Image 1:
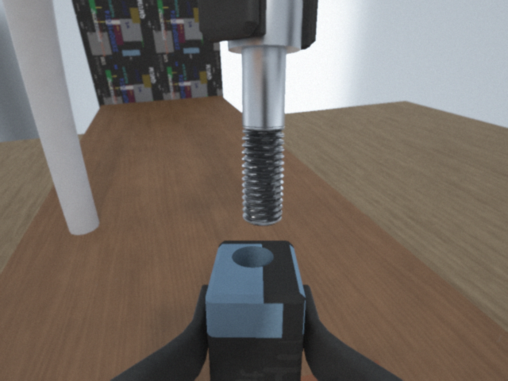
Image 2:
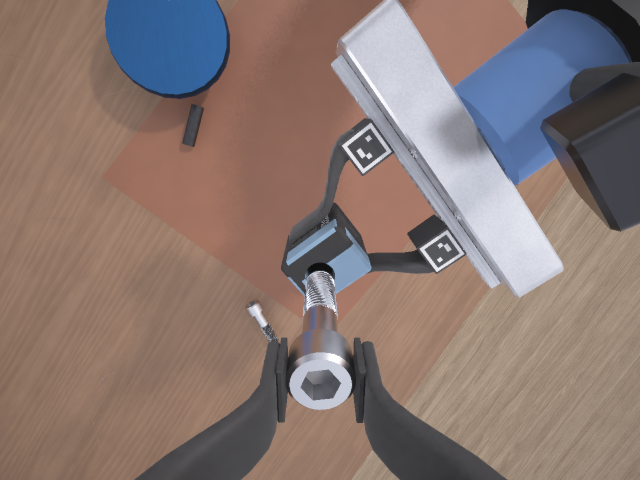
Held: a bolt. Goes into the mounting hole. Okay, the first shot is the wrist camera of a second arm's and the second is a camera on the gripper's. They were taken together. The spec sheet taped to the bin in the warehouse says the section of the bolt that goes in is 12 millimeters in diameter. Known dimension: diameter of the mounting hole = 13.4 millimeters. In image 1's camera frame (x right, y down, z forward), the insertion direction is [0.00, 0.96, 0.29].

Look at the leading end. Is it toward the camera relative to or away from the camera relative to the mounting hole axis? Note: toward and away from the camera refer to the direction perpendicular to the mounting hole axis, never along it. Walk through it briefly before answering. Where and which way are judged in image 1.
Image 1: leading end at [262, 218], mounting hole at [252, 256]
Image 2: leading end at [320, 283], mounting hole at [320, 276]
Let g be the gap along the axis, d the offset away from image 1's camera, and s the offset to the right in image 1
s ≈ 3.0 mm
In image 1 it looks 11.1 mm out along the axis: 0.86 g + 0.5 d - 0.01 s = 11.1
In image 2 it looks 0.0 mm across the axis (right is positive): -0.8 d - 0.6 s = 0.0
Solving: g = 14.2 mm, d = -2.2 mm
Answer: Toward

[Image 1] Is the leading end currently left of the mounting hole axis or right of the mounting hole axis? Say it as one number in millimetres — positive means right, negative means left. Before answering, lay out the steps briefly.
Leading end at [262, 218], mounting hole at [252, 256]
Gap along the axis ≈ 14.1 mm
Pushed straight in, it lands at [262, 259]
Its miss has a component of 9.3 px right
Scale that way ≈ 3.14 px/mm
Offset = 9.3 / 3.14 = 3.0 mm
Answer: 3.0

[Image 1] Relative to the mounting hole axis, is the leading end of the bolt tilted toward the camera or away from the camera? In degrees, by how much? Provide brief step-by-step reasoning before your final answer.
If it were straight, the bolt would be seen about 67° from end-on
It's seen about 67° from end-on
Its tail end leans 67 - 67 = 0°
Answer: 0°

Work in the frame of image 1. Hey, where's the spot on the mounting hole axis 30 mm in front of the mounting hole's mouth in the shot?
[252, 165]

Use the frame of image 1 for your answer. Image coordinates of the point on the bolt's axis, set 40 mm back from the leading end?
[263, 76]

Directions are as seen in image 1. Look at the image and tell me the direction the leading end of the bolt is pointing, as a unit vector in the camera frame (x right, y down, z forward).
[0.00, 0.96, 0.29]

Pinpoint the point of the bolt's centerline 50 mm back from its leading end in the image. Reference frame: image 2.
[320, 364]

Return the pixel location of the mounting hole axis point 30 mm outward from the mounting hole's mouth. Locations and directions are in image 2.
[320, 311]

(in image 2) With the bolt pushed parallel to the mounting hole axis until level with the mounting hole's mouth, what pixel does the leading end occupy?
[319, 268]
